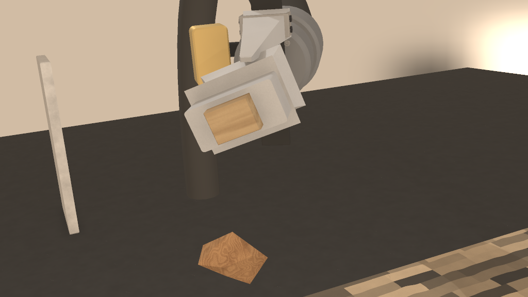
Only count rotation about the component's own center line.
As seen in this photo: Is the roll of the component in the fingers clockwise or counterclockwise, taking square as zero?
counterclockwise

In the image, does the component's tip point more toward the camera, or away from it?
toward
